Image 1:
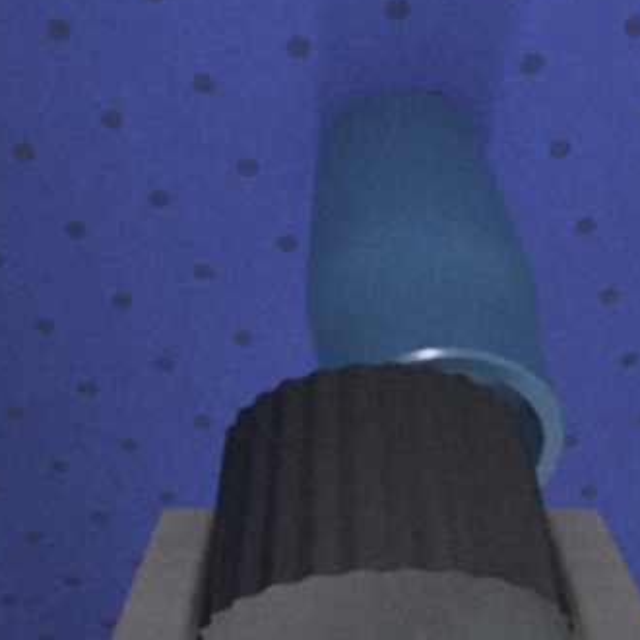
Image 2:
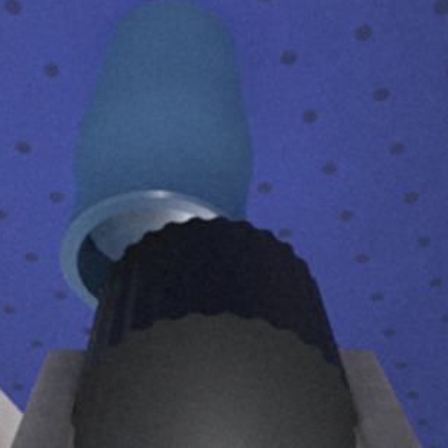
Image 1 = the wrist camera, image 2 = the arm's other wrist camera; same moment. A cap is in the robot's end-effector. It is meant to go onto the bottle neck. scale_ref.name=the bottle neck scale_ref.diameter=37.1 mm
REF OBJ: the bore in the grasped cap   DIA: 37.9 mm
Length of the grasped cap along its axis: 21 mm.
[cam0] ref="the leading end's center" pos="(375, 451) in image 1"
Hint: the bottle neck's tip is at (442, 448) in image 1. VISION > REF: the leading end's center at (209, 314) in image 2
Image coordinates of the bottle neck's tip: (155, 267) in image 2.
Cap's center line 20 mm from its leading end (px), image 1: (384, 634)
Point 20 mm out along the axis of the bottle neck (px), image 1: (465, 598)
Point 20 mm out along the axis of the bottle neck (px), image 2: (147, 380)
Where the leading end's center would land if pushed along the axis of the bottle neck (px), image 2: (208, 289)
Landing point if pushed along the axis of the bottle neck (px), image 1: (373, 419)
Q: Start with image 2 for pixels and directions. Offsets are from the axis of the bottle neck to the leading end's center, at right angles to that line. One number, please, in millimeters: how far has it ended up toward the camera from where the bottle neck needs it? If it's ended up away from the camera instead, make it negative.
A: -6 mm
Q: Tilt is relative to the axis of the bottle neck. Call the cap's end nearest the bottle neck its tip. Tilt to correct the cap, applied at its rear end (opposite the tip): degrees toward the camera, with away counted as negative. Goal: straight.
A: -11°
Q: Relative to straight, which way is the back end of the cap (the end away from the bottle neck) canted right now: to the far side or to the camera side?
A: Camera side
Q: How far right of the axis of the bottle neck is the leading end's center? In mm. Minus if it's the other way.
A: +10
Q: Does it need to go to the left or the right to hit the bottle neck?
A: left
